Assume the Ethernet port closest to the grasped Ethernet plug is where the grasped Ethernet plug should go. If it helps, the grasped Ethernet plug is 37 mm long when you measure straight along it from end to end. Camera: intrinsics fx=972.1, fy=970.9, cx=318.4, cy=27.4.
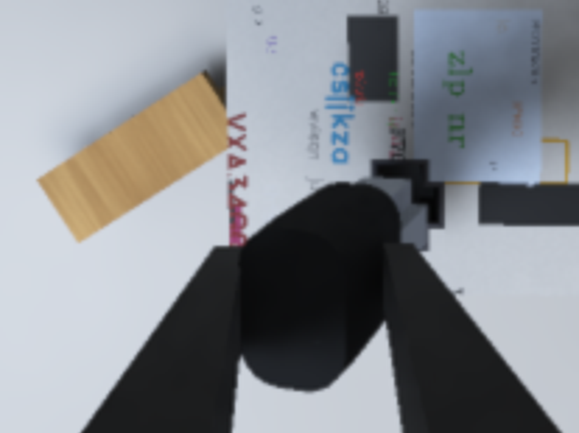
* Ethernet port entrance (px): [399, 204]
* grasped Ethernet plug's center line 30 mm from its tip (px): [313, 289]
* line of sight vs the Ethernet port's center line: 14.7°
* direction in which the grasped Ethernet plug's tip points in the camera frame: [0.33, -0.06, 0.94]

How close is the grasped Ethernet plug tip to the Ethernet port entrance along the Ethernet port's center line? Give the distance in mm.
Can't tell exactly from nearly end-on: about 0 to 13 mm. A look from the side would help.
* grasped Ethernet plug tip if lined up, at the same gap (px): [400, 221]
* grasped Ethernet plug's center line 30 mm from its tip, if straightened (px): [389, 298]
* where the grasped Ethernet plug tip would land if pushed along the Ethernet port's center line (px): [387, 203]

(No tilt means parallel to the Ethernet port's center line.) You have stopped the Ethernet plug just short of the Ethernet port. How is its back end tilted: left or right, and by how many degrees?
Left, 15.6°

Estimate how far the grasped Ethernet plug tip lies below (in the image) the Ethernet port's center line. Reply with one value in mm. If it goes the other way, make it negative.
-0.2

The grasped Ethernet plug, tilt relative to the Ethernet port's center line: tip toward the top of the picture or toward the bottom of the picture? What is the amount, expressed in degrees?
down, 0.7°
